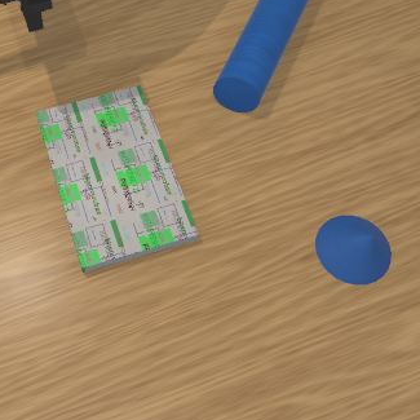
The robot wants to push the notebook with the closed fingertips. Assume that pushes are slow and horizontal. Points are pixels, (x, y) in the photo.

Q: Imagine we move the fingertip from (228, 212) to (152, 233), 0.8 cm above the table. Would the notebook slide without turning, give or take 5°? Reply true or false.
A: false
